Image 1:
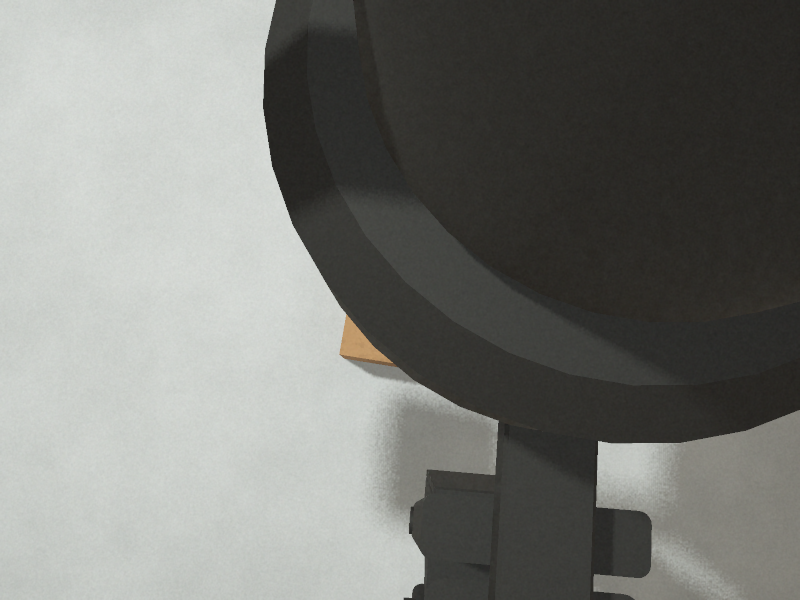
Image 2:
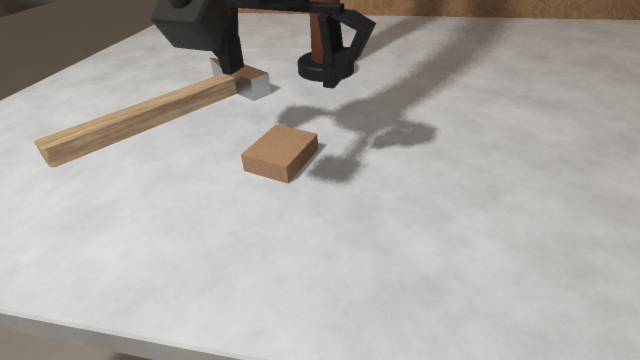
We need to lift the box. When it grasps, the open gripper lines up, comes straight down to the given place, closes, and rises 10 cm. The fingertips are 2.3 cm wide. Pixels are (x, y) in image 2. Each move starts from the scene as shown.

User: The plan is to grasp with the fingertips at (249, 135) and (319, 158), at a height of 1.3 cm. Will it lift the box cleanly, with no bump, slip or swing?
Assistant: Yes.

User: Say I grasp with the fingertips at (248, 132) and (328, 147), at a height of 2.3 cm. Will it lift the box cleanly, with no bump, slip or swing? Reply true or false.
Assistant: false

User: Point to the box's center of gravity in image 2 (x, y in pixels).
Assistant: (281, 151)

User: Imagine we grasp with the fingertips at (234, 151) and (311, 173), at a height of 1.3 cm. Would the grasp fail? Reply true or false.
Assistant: false

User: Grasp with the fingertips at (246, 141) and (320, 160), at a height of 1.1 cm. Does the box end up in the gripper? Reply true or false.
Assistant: true

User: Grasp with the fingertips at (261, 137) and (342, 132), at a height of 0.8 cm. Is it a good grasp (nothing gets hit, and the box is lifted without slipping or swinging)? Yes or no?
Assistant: No

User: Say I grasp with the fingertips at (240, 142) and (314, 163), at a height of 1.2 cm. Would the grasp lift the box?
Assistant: Yes.

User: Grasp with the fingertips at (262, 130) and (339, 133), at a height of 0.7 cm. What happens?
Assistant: A finger catches its edge, and pushes it aside.

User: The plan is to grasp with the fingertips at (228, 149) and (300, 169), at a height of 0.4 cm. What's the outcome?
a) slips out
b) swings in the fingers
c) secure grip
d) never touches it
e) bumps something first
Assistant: c

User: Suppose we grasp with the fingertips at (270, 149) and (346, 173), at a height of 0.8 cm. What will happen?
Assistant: A finger hits the box on the way in.

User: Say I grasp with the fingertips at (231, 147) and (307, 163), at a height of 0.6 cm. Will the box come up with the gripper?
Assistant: Yes.
